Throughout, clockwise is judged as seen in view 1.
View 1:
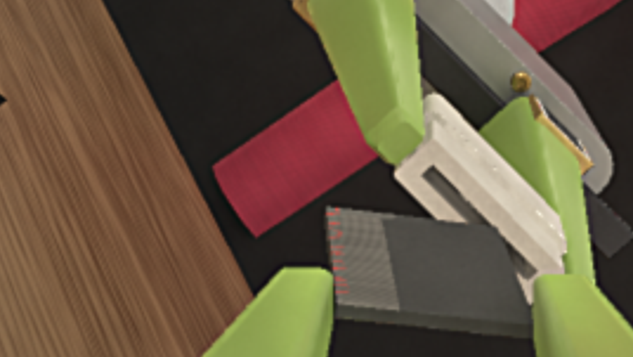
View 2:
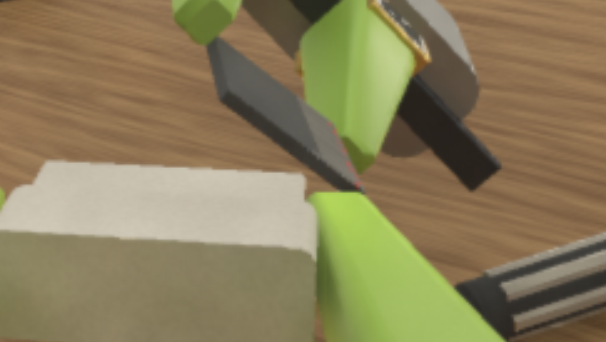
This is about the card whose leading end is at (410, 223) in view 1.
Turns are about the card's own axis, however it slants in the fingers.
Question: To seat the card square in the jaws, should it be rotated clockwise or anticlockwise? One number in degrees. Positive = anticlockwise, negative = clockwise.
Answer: 8.3
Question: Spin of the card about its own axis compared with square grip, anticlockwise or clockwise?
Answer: Clockwise
